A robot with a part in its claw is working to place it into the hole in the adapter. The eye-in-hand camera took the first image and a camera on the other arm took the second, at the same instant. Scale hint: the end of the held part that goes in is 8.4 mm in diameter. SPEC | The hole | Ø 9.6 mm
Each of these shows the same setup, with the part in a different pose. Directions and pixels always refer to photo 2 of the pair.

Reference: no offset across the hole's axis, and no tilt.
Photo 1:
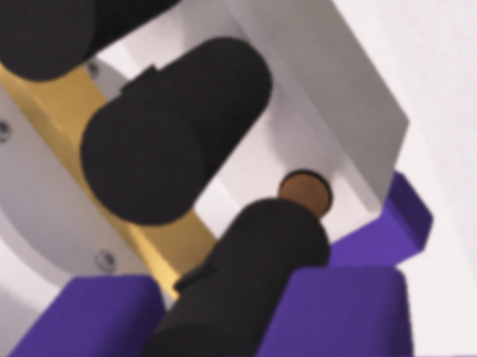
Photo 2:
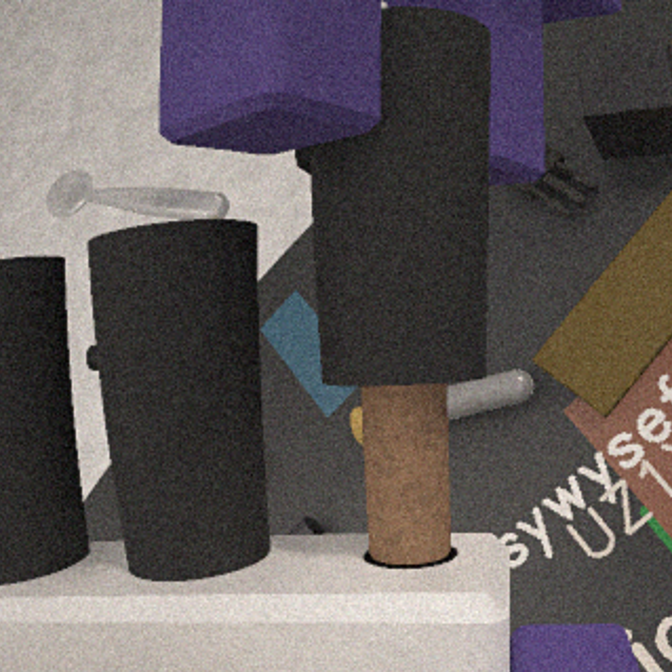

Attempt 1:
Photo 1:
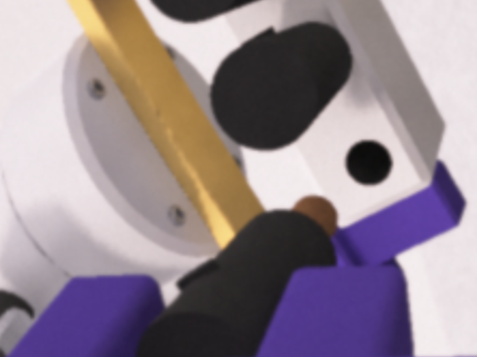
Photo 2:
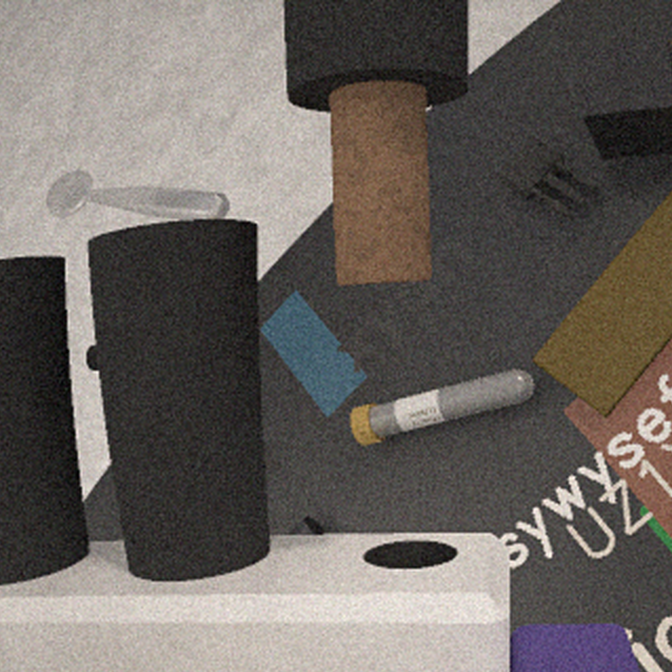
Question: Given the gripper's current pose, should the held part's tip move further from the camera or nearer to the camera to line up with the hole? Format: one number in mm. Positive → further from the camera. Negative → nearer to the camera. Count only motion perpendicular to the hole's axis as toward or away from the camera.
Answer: 5.0

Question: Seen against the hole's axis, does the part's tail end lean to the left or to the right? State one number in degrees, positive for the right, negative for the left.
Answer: -1

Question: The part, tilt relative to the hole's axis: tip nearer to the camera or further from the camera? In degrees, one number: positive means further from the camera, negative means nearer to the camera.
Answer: 2
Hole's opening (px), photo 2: (410, 553)

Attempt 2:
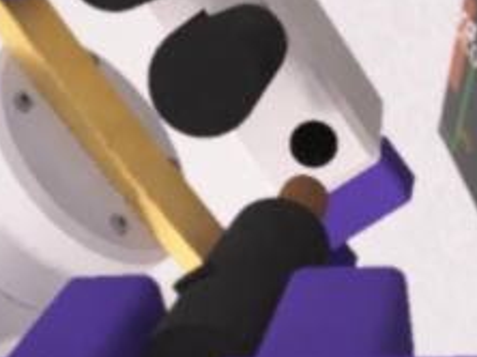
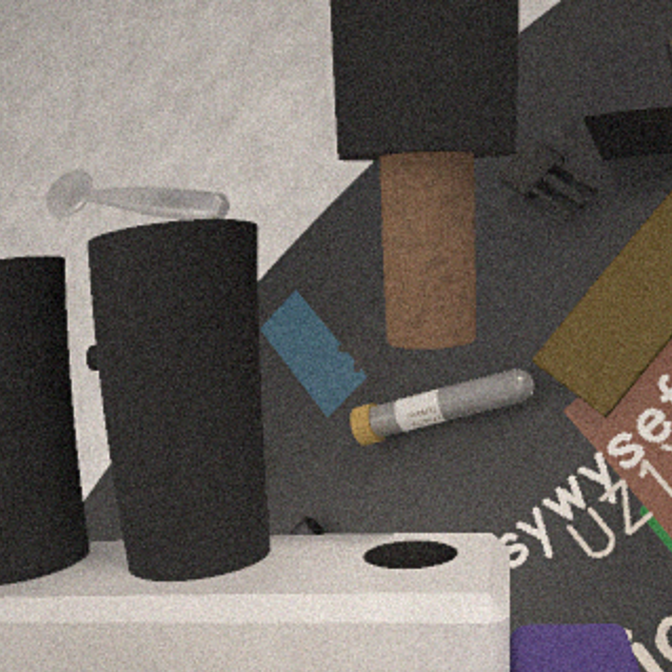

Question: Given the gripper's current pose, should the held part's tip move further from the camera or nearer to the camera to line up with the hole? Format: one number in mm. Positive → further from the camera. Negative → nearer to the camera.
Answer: 1.4

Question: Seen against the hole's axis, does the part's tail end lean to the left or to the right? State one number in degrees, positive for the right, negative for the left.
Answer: -1

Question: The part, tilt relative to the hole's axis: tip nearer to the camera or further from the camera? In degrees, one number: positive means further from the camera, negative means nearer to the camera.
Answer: 8
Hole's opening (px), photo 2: (410, 553)

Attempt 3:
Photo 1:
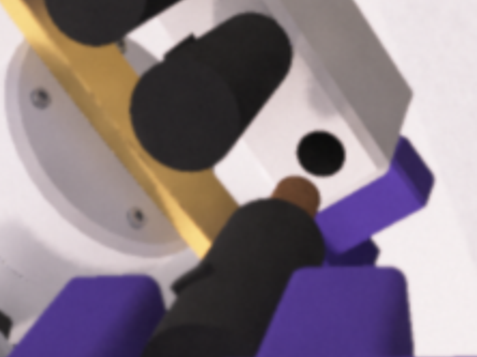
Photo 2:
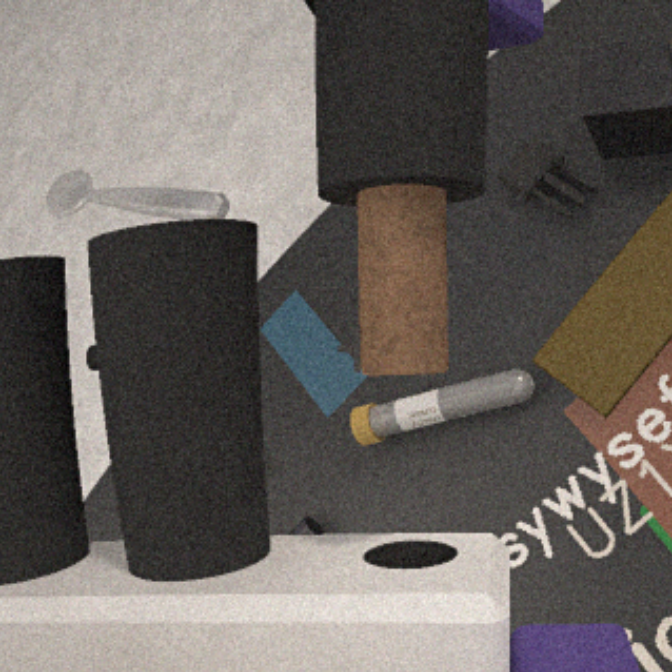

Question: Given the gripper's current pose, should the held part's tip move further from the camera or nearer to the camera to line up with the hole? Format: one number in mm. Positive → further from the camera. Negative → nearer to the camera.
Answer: 0.4

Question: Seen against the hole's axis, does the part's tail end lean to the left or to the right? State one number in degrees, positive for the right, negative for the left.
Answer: 0

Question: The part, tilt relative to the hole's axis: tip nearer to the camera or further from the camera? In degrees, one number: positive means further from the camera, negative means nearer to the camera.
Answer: -2
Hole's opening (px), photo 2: (410, 553)
